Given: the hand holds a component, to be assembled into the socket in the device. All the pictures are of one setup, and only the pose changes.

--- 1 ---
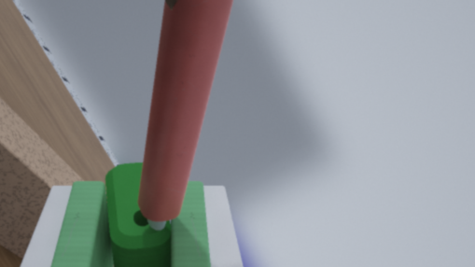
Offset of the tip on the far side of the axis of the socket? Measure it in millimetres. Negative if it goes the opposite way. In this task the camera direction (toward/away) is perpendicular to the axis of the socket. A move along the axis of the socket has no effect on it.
-2.7
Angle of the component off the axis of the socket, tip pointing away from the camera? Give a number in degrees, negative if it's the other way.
7
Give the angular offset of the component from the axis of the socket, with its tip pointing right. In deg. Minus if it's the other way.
-7

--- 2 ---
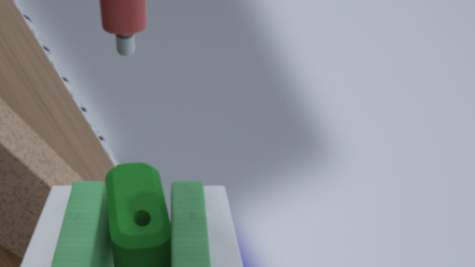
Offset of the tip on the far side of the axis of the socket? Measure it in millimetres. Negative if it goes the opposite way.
15.6
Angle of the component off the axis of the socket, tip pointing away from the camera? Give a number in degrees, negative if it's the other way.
4

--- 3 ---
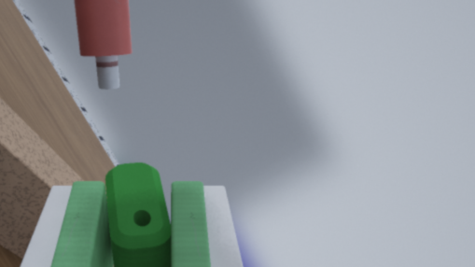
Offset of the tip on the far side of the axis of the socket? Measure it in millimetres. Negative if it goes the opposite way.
-0.3
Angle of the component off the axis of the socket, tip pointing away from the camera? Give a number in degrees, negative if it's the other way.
-20
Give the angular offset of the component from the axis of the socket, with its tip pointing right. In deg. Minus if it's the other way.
0

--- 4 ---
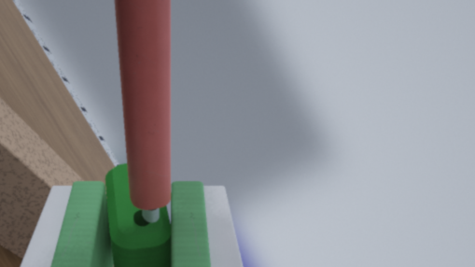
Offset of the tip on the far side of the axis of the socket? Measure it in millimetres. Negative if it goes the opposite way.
0.4
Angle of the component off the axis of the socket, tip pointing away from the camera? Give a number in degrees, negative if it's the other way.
-3
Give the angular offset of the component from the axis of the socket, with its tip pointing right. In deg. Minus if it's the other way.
0

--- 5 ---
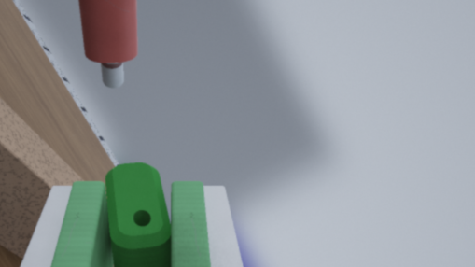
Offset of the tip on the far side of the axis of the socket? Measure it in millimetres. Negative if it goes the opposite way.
-0.2
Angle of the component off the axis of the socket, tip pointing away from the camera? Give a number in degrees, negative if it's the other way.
2
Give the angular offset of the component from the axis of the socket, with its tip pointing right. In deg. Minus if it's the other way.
-1

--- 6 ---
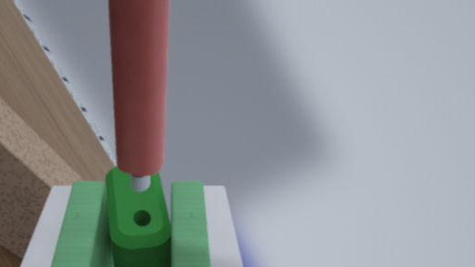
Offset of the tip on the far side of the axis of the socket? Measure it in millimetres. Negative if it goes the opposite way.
-3.6
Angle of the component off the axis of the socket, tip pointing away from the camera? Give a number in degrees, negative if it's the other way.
-1
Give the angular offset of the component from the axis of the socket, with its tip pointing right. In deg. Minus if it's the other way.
-2

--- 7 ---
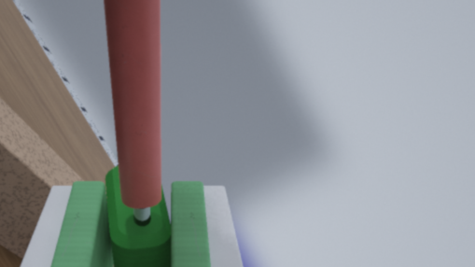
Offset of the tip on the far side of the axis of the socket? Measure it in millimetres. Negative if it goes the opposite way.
0.0
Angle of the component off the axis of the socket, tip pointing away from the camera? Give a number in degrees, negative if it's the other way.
0
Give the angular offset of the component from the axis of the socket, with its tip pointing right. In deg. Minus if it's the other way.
0

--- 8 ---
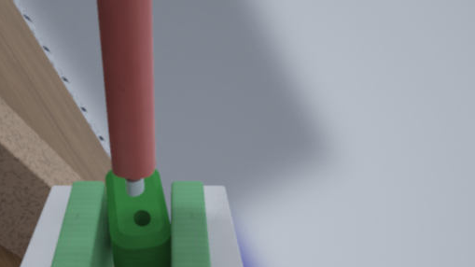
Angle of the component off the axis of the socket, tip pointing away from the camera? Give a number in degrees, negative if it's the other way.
-7
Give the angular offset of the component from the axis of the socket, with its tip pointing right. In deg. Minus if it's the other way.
0
